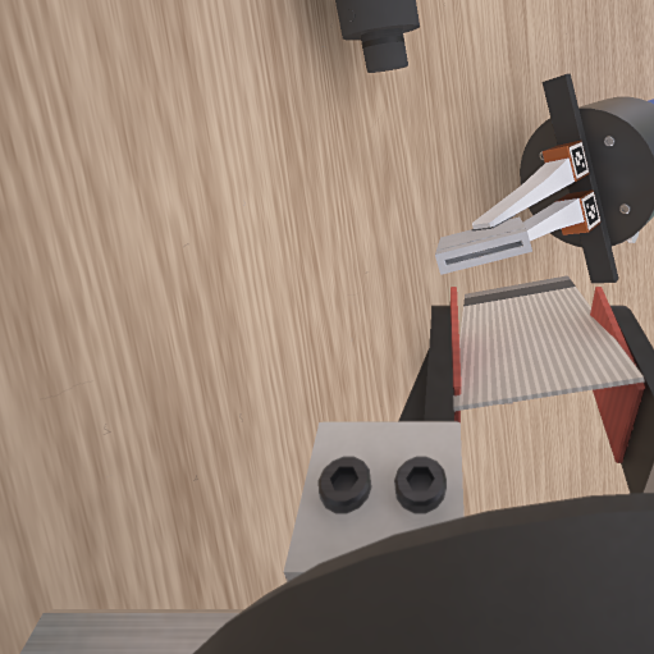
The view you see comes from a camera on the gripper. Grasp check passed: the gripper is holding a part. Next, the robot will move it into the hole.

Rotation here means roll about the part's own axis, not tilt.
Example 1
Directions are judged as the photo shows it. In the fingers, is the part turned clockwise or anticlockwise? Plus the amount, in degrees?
Anticlockwise, 12 degrees

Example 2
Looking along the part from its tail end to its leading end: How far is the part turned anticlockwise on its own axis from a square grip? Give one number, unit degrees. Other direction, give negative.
12
